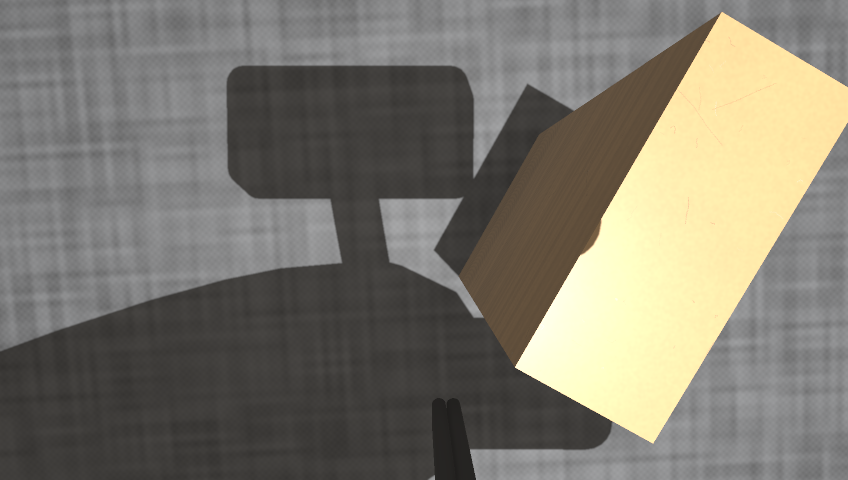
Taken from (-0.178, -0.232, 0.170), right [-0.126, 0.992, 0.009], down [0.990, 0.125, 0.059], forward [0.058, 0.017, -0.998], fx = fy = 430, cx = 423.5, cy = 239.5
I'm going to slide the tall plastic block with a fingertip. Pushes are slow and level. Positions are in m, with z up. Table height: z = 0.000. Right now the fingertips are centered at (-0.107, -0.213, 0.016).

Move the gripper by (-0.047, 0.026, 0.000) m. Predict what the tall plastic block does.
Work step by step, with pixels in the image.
The push goes from (445, 412) to (534, 295).
In the image, it goes mostly up.
The center of mass is at (572, 225). Projected to the push's height, it's at (537, 223).
The push's line passes right of the center of mass.
Pushing up, right of the center of mass, turns it counterclockwise.
Answer: It slides, and turns counterclockwise by about 20° (seen from above).
